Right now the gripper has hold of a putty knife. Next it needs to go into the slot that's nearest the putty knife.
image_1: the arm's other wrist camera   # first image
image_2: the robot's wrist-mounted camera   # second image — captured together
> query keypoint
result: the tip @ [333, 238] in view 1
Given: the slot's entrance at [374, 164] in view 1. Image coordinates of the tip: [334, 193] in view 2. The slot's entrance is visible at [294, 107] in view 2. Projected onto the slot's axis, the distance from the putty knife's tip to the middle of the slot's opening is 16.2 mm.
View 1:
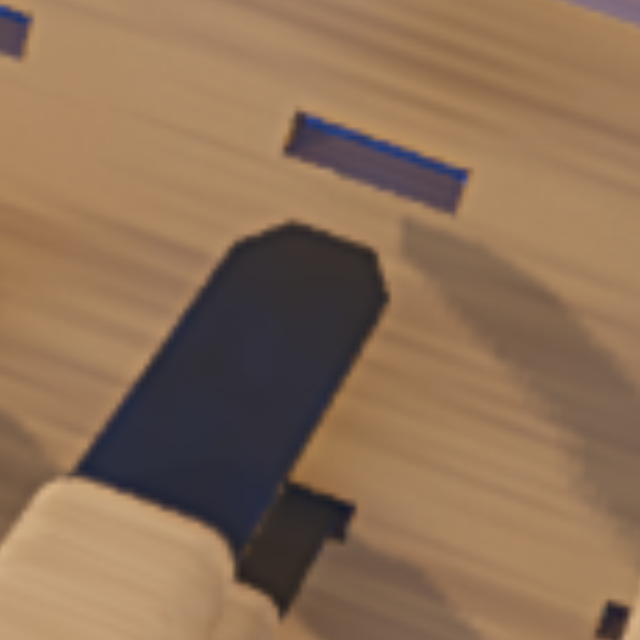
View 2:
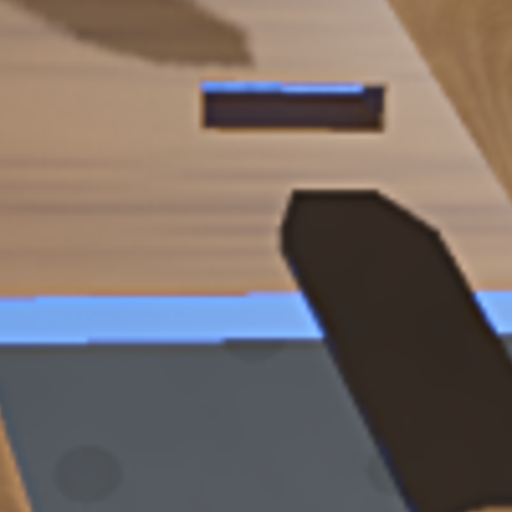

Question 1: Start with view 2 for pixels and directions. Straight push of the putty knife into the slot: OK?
Yes. It's lined up and straight, so push it straight in.
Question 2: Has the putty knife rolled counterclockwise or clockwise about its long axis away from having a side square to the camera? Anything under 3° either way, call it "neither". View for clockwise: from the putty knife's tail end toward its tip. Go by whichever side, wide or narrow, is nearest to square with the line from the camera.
Clockwise
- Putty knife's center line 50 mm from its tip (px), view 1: [153, 520]
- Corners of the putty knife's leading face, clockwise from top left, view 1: [294, 219], [376, 249], [373, 257], [291, 228]
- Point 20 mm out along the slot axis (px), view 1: [316, 254]
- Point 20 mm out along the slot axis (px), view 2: [352, 215]
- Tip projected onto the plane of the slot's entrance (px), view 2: [288, 107]
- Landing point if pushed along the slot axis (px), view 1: [380, 166]
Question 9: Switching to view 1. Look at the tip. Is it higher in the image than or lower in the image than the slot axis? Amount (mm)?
Lower, 0.1 mm
